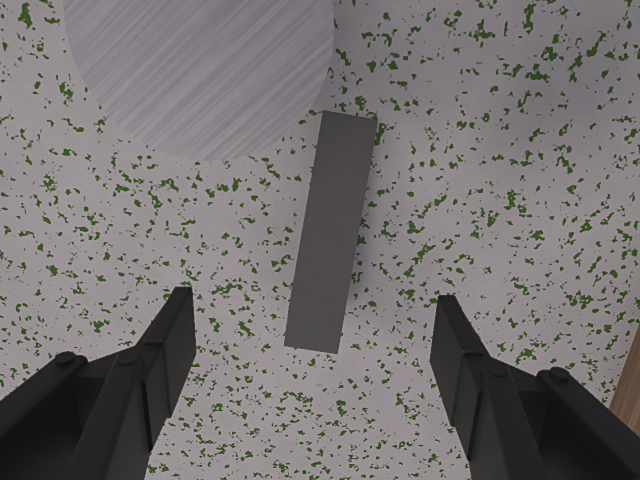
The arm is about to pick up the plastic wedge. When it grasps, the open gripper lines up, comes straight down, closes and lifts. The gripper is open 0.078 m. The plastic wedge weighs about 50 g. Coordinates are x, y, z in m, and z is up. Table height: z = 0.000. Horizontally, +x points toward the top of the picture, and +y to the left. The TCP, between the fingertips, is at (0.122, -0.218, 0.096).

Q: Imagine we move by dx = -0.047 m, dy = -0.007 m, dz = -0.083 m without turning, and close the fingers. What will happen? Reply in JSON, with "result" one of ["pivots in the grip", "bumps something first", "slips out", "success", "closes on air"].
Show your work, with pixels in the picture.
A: Open fingertips: (253, 318) and (406, 323)
Their height above the table: 0.013 m
Way in: clear.
The fingers overlap it by 0.025 m from their tips.
Width at the pads: 0.026 m
Once gripped, the pads press on it head-on.
Weight: about 50 g
Center of mass: (324, 256), 0.033 m horizontally from the middle of where it's gripped
The pads can hold that.
Answer: {"result": "success"}

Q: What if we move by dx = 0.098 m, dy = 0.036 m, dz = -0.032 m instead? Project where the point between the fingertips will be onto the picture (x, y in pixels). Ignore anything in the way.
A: (201, 2)

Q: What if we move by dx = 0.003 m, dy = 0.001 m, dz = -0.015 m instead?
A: (312, 297)
